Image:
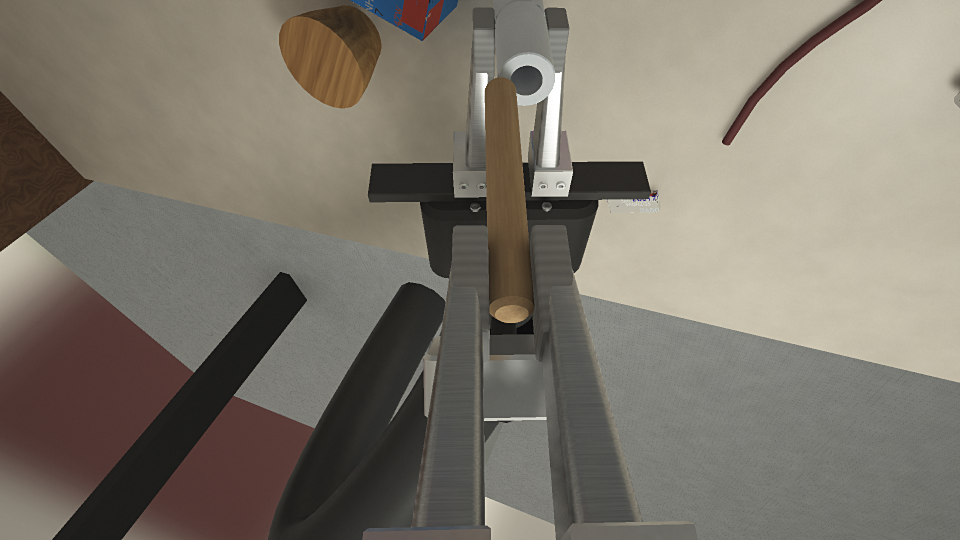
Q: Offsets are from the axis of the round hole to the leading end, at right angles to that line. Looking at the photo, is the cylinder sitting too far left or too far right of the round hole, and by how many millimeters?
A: Too far left, 8.2 mm

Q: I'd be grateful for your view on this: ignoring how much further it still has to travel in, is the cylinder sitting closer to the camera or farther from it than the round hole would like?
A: farther

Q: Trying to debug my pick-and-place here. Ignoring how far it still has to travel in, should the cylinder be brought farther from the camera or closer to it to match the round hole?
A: Closer

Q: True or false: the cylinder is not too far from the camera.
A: False
